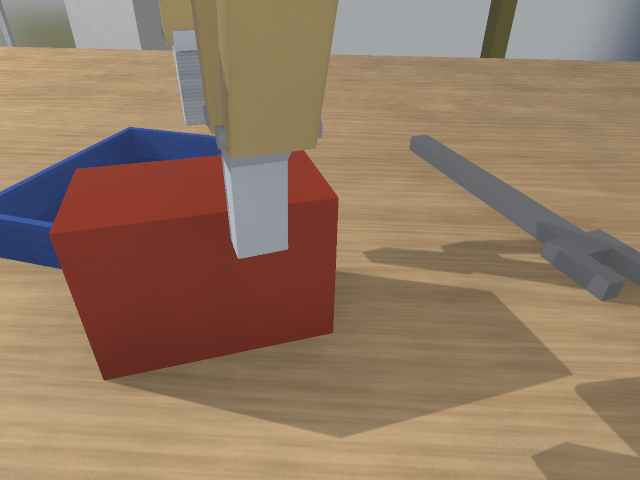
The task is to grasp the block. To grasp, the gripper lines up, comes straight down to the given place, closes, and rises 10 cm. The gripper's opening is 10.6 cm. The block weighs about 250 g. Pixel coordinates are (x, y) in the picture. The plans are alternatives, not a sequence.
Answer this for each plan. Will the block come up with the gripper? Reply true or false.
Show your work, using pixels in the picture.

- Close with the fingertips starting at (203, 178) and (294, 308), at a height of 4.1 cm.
Way in: clear.
The fingers overlap it by 2.3 cm from their tips.
Width at the pads: 5.1 cm
Once gripped, the pads press on it about 10° from head-on.
Weight: about 250 g
Center of mass: (210, 254), 1.2 cm horizontally from the middle of where it's gripped
The pads can hold that.
Answer: true

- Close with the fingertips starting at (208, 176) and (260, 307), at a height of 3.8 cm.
Way in: clear.
The fingers overlap it by 2.5 cm from their tips.
Width at the pads: 4.8 cm
Once gripped, the pads press on it head-on.
Weight: about 250 g
Center of mass: (210, 254), 0.9 cm horizontally from the middle of where it's gripped
The pads can hold that.
Answer: true

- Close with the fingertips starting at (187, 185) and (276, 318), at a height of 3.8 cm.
Way in: clear.
The fingers overlap it by 2.5 cm from their tips.
Width at the pads: 5.2 cm
Once gripped, the pads press on it about 10° from head-on.
Weight: about 250 g
Center of mass: (210, 254), 0.5 cm horizontally from the middle of where it's gripped
The pads can hold that.
Answer: true
